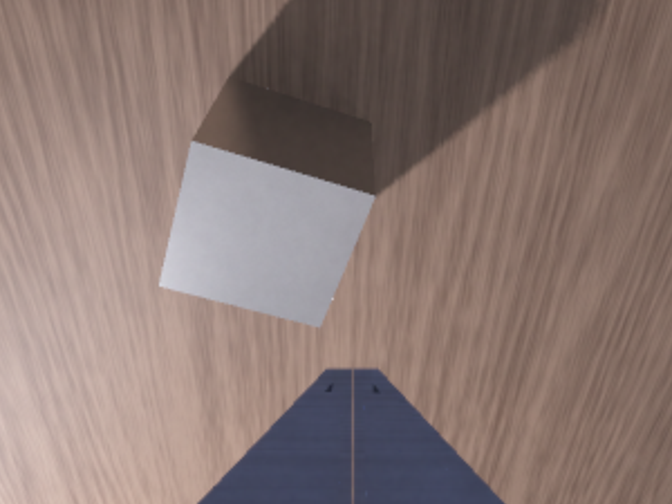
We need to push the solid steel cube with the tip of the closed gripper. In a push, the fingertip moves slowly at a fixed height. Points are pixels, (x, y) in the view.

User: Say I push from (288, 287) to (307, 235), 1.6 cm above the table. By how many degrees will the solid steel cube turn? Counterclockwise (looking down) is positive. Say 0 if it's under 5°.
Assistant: 19
